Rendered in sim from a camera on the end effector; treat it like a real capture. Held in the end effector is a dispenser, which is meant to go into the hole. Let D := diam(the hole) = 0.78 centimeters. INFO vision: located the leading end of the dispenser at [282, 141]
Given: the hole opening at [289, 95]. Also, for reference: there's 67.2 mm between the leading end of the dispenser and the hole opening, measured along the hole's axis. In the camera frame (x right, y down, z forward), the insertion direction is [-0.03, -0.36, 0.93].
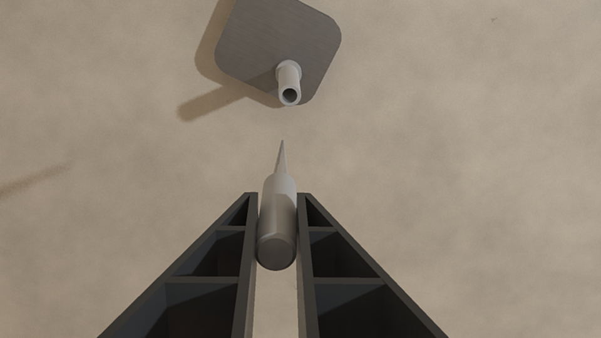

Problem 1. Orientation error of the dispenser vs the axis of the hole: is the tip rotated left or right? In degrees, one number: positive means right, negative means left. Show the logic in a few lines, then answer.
Tip at [282, 141]
50 mm back along its center line: [279, 185]
If it were straight, that would be at [283, 190]
The difference has a component of 3.2 px left
At about 3.08 px/mm, that's 3.2 / 3.08 = 1.0 mm
Its back end leans asin(1.0 / 50) = 1° that way, so its tip points right
=> 1
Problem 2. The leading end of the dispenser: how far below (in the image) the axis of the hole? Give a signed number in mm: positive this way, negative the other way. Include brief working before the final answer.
Tip at [282, 141], hole at [289, 95]
Gap along the axis ≈ 67.2 mm
Pushed straight in, it lands at [282, 99]
Its miss has a component of 4.1 px down in the image
Scale that way ≈ 1.9 px/mm
Offset = 4.1 / 1.9 = 2.2 mm
=> 2.2
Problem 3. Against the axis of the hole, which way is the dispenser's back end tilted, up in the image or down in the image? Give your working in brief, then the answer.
Tip at [282, 141]
50 mm back along its center line: [279, 185]
If it were straight, that would be at [283, 190]
The difference has a component of 5.0 px up in the image
At about 2.84 px/mm, that's 5.0 / 2.84 = 1.8 mm
Its back end leans asin(1.8 / 50) = 2° that way, so its tip points down in the image
=> Up
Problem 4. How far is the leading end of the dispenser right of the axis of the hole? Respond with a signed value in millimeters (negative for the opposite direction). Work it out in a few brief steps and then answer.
Tip at [282, 141], hole at [289, 95]
Gap along the axis ≈ 67.2 mm
Pushed straight in, it lands at [282, 99]
Its miss has a component of 7.4 px left
Scale that way ≈ 1.95 px/mm
Offset = 7.4 / 1.95 = 3.8 mm
=> -3.8
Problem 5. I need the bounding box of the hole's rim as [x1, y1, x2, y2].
[282, 88, 297, 102]
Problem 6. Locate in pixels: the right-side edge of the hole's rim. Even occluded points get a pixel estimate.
[297, 95]
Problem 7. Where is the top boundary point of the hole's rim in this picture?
[289, 88]
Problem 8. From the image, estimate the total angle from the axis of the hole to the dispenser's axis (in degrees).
2
